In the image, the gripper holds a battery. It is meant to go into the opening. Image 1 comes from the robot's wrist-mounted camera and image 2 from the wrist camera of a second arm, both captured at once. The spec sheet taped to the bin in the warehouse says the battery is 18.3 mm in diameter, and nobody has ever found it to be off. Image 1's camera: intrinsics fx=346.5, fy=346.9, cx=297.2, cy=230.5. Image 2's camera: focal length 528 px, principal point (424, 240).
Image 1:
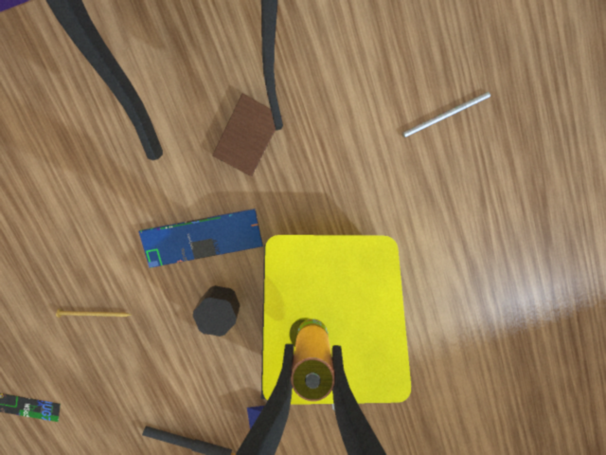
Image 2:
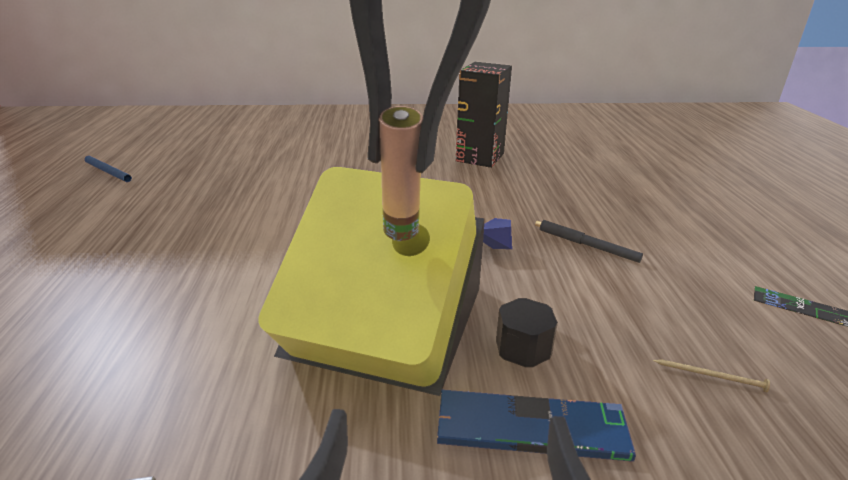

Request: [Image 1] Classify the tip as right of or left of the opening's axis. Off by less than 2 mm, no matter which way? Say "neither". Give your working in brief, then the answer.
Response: Tip at (312, 333), opening at (305, 334)
Gap along the axis ≈ 9.6 mm
Pushed straight in, it lands at (311, 333)
Its miss has a component of 5.9 px right
Scale that way ≈ 1.59 px/mm
Offset = 5.9 / 1.59 = 3.7 mm
So: Right
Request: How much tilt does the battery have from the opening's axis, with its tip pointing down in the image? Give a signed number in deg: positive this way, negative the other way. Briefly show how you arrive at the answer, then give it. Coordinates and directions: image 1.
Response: Tip at (312, 333)
50 mm back along its center line: (312, 365)
If it were straight, that would be at (322, 333)
The difference has a component of 32.9 px down in the image
At about 2.3 px/mm, that's 32.9 / 2.3 = 14.3 mm
Its rear end leans asin(14.3 / 50) = 17° that way, so its tip points up in the image
So: -17
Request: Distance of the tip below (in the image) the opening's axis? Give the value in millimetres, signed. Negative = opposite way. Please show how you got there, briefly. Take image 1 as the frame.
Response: Tip at (312, 333), opening at (305, 334)
Gap along the axis ≈ 9.6 mm
Pushed straight in, it lands at (311, 333)
Its miss has a component of 0.1 px up in the image
Scale that way ≈ 1.66 px/mm
Offset = 0.1 / 1.66 = 0.1 mm
So: -0.1
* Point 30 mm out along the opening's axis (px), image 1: (309, 333)
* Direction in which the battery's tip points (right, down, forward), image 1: [0.04, 0.00, 1.00]
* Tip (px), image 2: (400, 228)
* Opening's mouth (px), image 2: (410, 239)
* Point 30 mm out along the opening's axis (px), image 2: (400, 207)
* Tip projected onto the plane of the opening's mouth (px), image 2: (404, 238)
